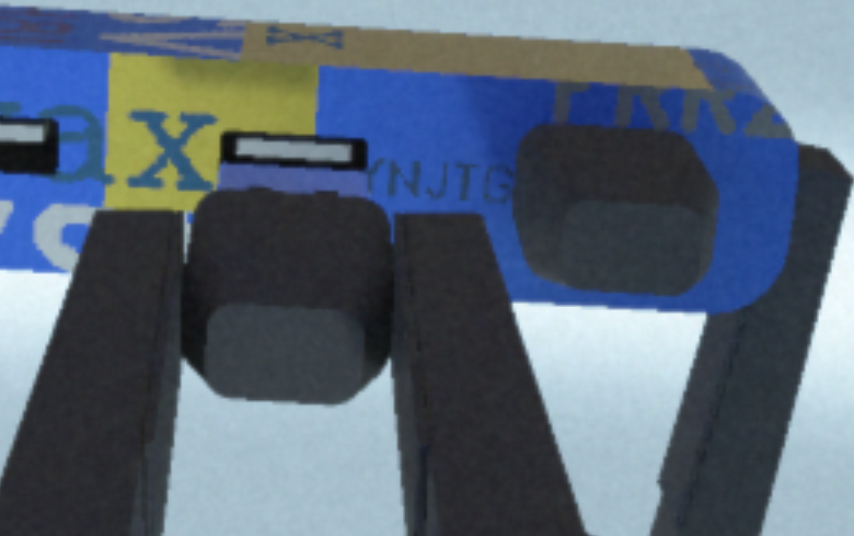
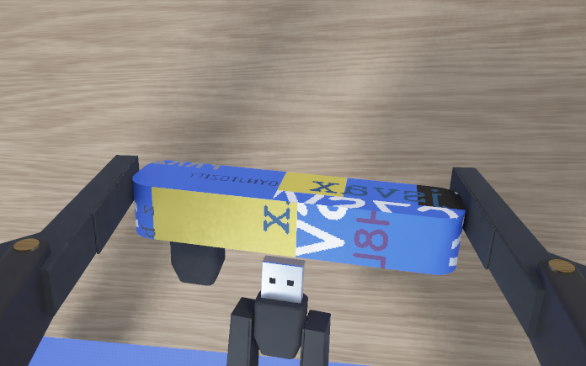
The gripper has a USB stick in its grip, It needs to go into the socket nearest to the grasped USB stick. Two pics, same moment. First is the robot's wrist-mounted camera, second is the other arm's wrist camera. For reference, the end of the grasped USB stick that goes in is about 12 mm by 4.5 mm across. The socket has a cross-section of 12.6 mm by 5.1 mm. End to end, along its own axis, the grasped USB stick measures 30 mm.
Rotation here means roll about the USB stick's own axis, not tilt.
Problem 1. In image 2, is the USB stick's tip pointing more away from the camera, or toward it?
toward

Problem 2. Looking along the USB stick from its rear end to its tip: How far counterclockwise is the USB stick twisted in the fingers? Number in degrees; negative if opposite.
-3

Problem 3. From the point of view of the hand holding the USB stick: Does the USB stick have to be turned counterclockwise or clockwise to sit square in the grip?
counterclockwise
